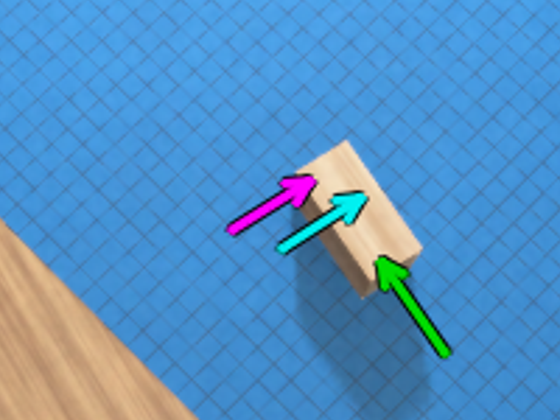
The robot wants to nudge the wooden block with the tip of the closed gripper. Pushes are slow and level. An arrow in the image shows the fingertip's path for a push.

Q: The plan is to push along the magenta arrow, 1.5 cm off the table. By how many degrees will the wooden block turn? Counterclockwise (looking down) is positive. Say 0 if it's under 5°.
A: -30
